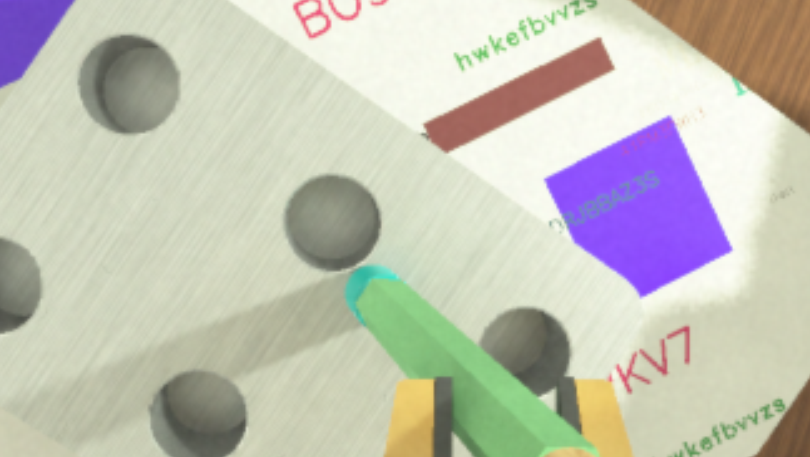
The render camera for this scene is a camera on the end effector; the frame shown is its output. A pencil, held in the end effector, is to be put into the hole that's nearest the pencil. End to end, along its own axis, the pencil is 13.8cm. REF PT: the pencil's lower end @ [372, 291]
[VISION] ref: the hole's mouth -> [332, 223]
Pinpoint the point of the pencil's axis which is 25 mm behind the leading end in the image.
[396, 316]
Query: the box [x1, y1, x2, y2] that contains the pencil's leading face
[349, 269, 395, 314]
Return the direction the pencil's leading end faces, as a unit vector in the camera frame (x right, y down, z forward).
[-0.27, -0.17, 0.95]
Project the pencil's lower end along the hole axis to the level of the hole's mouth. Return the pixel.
[372, 291]
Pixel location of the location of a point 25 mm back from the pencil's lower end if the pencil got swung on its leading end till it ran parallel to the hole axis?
[377, 306]
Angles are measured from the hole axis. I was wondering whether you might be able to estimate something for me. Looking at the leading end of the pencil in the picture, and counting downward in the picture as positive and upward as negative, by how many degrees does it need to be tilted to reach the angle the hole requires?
+4°
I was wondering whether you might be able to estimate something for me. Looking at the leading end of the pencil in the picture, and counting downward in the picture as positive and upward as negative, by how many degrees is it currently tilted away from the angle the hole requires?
-4°
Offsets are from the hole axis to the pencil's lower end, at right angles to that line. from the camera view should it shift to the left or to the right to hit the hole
to the left
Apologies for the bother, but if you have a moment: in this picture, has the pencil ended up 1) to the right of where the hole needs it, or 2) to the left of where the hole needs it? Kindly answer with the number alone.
1
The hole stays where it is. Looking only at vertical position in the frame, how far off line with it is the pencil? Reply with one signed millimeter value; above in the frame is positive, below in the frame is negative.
-12 mm
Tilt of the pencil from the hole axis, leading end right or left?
left
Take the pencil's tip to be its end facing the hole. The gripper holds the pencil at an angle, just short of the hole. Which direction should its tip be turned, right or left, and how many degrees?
Right, 7 degrees
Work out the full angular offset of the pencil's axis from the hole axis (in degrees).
8
